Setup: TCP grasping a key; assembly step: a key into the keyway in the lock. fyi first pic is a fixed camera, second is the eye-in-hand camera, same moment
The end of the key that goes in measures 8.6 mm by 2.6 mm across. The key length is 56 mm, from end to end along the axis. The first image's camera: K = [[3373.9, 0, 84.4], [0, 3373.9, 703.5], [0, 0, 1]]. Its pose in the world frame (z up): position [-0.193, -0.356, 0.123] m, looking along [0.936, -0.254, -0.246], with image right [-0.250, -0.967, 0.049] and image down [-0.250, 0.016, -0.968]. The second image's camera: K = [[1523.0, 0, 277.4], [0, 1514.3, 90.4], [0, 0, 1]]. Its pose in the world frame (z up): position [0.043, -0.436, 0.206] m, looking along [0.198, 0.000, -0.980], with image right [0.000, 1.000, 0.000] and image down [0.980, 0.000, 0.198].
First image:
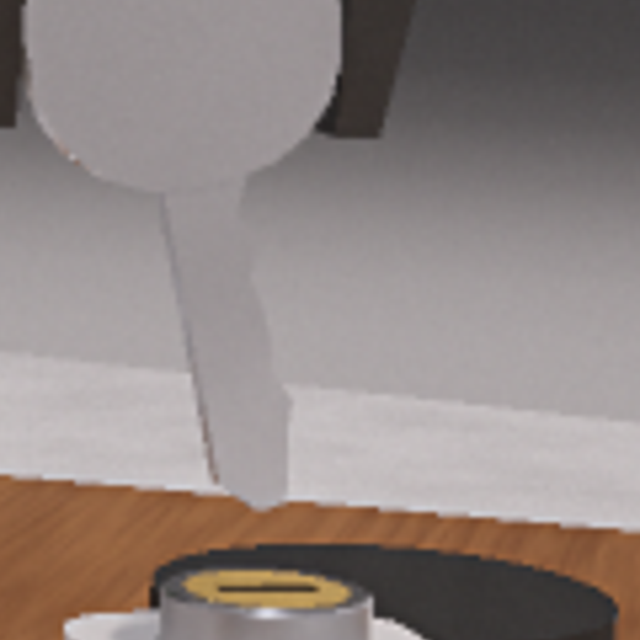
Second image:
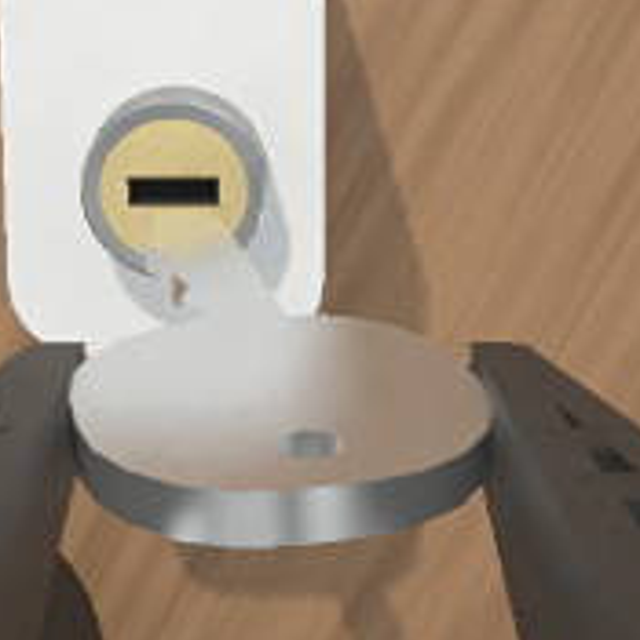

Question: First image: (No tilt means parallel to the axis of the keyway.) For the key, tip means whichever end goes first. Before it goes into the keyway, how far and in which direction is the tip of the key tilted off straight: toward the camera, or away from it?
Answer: 3° away from the camera
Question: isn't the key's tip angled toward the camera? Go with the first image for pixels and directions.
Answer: no
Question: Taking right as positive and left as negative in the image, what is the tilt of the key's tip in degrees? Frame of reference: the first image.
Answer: 14°
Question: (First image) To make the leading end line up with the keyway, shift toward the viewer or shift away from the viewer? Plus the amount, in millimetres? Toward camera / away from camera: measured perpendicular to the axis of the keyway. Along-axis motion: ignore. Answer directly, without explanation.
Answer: 1.3 mm toward
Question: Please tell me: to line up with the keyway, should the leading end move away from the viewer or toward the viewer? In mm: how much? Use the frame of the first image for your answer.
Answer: 1.3 mm toward
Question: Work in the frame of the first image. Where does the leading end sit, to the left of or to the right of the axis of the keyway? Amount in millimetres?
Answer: 0.4 mm left
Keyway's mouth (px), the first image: (267, 589)
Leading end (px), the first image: (267, 504)
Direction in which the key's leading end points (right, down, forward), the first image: [0.19, 0.94, 0.27]
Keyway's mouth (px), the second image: (173, 191)
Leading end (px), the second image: (168, 225)
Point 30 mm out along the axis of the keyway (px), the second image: (148, 290)
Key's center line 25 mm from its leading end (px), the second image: (224, 321)
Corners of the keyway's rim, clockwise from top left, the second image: (126, 175), (220, 175), (220, 206), (127, 206)
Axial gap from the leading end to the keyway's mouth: 7.3 mm
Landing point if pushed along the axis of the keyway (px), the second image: (173, 203)
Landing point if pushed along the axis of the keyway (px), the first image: (262, 585)
